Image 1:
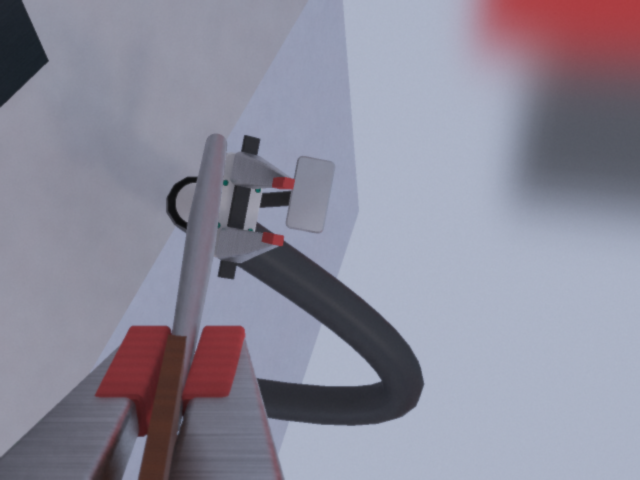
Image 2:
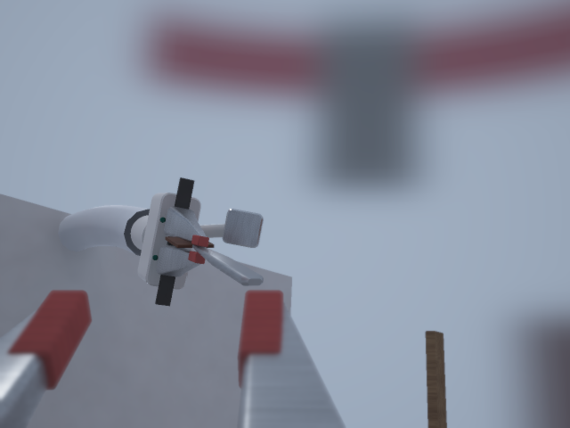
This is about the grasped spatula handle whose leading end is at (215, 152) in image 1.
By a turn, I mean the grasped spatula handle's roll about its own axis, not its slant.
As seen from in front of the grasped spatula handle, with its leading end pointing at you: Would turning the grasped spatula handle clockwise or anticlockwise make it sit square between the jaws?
Clockwise
